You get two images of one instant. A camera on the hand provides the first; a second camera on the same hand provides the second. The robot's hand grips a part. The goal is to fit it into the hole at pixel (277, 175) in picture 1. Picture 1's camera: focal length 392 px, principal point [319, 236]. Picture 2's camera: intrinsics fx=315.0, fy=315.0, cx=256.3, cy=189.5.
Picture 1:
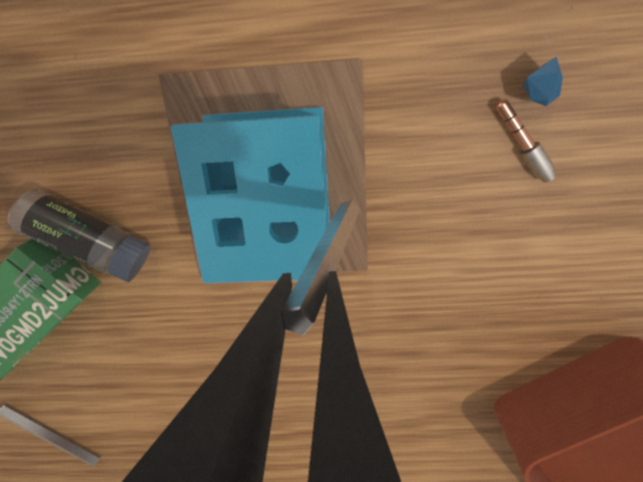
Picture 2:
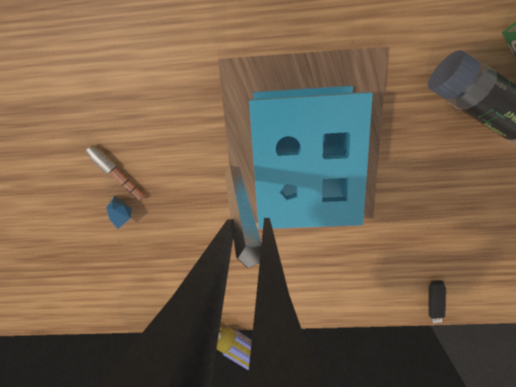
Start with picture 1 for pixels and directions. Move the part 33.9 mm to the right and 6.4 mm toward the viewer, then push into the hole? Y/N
No. That move goes the wrong way. Swing the part's back end 10° to the right and 4° toward the viewer, pivoting on its tip. Shift the part 33.9 mm to the left and 6.4 mm toward the viewer. Then guide it straight in.
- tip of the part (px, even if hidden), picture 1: [349, 208]
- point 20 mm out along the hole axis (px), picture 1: [270, 187]
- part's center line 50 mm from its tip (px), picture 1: [325, 260]
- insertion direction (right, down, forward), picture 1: [0.05, -0.39, 0.92]
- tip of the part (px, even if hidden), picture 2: [232, 172]
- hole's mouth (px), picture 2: [289, 192]
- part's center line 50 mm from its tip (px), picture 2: [241, 210]
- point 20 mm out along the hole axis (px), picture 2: [291, 207]
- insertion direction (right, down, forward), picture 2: [0.05, -0.39, 0.92]
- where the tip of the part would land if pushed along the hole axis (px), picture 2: [233, 169]
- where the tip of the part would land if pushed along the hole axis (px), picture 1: [349, 205]

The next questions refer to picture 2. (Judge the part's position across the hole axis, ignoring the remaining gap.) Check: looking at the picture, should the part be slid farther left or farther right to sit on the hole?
Farther right

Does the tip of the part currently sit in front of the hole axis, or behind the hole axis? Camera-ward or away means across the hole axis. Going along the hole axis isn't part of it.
in front

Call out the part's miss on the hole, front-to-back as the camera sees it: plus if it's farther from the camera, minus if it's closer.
-11.1 mm
